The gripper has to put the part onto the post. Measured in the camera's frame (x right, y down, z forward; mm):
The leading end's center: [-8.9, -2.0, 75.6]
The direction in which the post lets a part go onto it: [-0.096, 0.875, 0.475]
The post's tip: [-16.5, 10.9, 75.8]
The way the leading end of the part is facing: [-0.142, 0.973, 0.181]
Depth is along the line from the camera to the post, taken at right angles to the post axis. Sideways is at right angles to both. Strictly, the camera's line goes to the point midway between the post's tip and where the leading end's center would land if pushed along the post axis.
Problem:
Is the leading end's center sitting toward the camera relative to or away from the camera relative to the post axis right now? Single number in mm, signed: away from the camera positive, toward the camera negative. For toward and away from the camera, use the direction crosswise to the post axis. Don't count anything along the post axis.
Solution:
5.1
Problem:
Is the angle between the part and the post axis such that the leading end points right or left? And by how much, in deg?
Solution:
Left, 5°
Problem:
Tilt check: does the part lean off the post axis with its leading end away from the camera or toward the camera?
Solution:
Toward
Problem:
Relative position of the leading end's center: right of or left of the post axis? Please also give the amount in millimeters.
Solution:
Right, 7.2 mm
